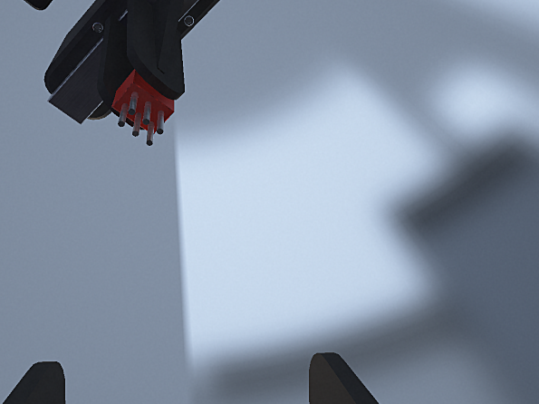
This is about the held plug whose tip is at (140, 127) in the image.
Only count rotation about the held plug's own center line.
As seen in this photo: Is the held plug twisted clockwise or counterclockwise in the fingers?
counterclockwise

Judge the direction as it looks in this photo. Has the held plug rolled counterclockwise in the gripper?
yes
